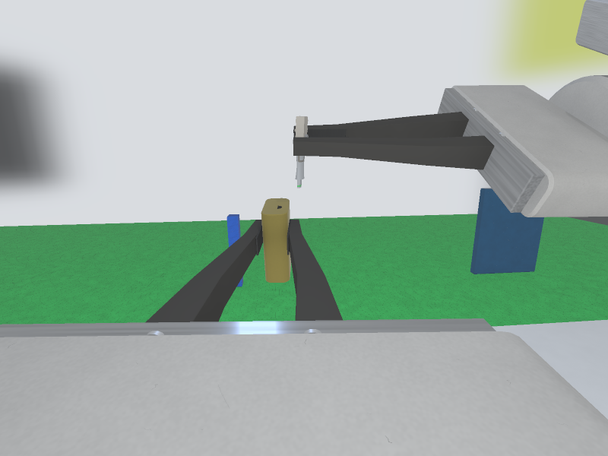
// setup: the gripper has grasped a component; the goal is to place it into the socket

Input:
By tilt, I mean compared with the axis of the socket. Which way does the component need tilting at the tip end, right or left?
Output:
Right
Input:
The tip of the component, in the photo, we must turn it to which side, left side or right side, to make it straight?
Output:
right
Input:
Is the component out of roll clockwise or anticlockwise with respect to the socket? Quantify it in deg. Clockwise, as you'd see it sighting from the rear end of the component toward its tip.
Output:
Unclear from this view: somewhere between 58° clockwise and 4° anticlockwise. I'd look again from closer, or from another side.
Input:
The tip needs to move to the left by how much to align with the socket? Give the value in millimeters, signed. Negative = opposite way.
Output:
12.2
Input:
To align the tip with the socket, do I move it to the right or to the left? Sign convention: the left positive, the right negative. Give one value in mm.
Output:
12.2
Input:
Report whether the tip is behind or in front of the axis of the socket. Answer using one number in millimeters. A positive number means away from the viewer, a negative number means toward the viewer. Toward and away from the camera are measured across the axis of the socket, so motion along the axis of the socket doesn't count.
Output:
31.7
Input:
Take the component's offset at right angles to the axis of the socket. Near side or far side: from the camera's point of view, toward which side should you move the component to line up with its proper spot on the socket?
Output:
Near side
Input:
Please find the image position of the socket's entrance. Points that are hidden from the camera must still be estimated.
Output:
(279,207)
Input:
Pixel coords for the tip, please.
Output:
(299,187)
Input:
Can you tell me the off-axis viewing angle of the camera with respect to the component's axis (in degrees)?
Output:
75°
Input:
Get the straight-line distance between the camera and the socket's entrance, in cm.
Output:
16.7 cm
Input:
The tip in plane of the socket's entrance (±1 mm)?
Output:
no
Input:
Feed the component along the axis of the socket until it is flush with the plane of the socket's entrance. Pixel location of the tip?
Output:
(299,191)
